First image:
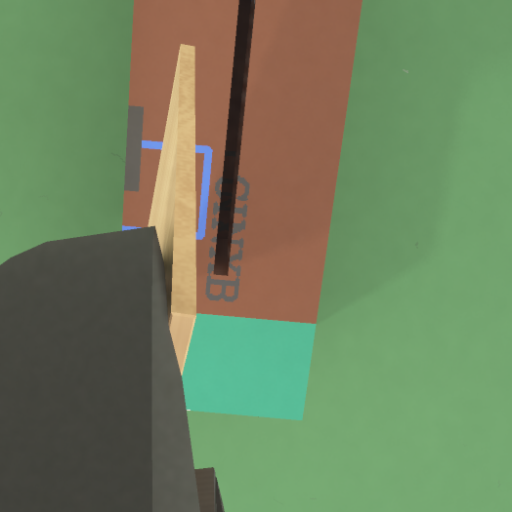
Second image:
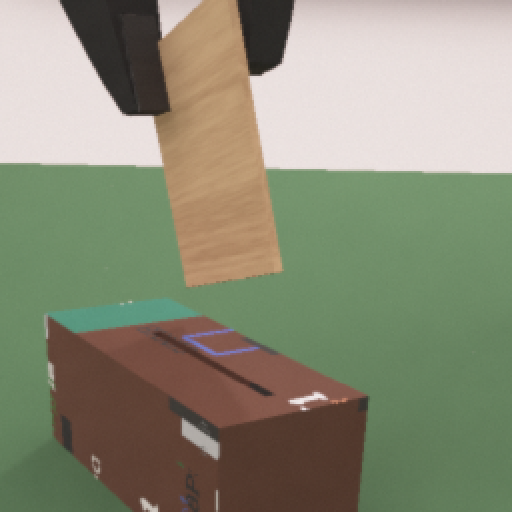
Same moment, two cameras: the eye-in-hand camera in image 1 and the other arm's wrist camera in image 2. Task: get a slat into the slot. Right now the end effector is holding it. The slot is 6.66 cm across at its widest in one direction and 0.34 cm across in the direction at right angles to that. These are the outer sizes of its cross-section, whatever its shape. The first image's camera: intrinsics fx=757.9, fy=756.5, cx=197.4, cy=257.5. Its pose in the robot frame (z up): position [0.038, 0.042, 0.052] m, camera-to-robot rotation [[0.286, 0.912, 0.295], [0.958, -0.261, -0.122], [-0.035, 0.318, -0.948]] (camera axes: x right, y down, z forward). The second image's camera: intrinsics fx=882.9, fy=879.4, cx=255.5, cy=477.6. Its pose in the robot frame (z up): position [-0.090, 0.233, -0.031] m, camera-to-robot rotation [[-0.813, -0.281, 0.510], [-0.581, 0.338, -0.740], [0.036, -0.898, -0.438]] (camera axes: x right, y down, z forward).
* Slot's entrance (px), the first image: (234, 133)
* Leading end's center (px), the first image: (158, 201)
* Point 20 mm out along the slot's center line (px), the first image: (235, 150)
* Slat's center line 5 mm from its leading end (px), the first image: (157, 215)
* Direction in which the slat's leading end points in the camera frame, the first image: [-0.01, -0.59, 0.81]
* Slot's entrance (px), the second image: (208, 360)
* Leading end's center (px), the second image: (229, 280)
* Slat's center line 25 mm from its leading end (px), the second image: (214, 196)
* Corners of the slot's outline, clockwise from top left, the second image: (151, 332), (160, 330), (276, 395), (265, 397)
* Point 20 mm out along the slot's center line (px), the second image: (208, 294)
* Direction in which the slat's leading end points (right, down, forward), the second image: [0.18, 0.96, 0.23]
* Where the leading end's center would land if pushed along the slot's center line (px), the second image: (228, 343)
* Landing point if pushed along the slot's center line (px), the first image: (166, 180)
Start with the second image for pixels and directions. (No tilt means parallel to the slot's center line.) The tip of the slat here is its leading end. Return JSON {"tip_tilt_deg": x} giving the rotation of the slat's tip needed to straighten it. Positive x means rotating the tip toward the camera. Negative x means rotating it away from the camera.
{"tip_tilt_deg": -13}
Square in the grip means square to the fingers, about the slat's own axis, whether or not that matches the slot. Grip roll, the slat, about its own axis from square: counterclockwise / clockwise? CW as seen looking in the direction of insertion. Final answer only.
Clockwise
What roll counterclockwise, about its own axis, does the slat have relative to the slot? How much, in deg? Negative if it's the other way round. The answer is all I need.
-6
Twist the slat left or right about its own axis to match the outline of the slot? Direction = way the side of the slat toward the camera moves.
Right
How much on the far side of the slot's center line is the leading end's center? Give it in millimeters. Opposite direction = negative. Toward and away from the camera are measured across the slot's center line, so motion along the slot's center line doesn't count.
17
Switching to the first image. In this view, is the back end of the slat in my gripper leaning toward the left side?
No
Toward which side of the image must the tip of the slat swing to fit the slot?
Right
